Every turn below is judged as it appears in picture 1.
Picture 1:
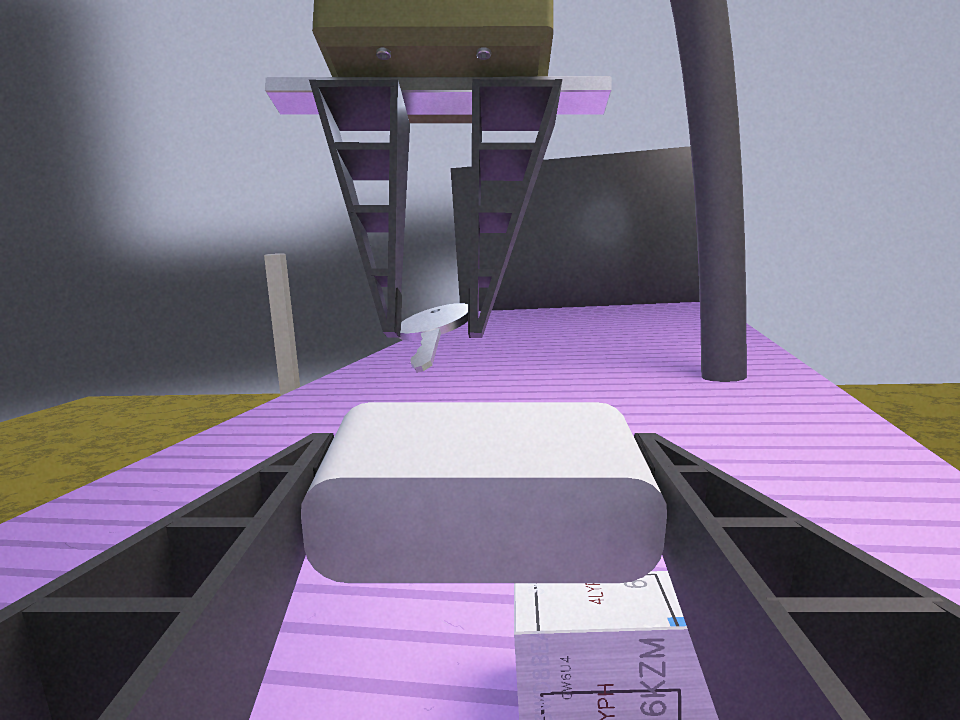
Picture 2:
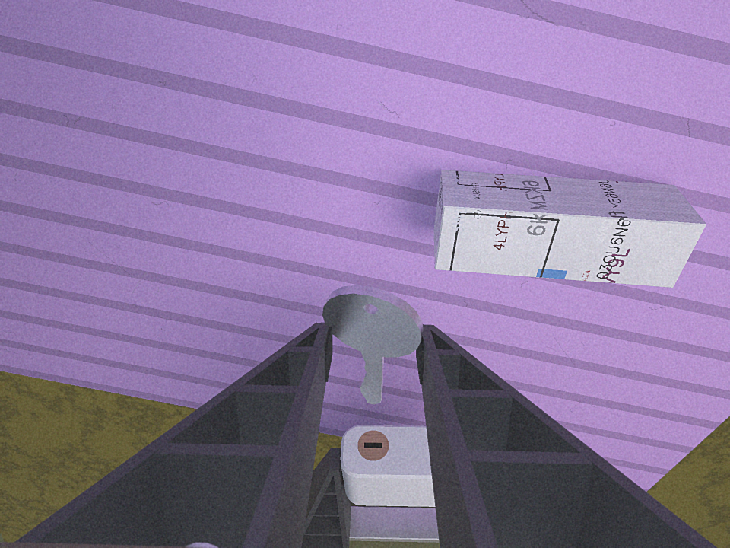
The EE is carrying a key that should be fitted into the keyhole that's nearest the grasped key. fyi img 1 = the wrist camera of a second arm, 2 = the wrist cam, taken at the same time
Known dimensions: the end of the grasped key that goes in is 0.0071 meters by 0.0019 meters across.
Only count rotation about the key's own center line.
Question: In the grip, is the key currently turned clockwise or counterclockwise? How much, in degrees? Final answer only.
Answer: Counterclockwise, 15 degrees
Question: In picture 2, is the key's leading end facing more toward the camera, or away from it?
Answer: Away
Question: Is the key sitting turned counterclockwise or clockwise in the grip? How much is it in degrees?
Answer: Counterclockwise, 15 degrees
